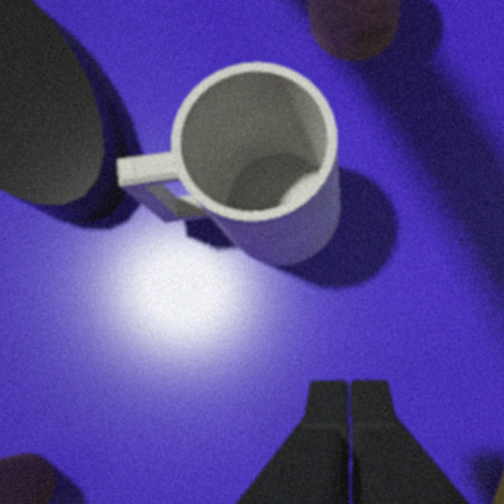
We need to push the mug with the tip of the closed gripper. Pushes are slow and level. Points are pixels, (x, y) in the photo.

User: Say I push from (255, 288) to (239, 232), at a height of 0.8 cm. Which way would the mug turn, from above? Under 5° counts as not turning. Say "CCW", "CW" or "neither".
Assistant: CW
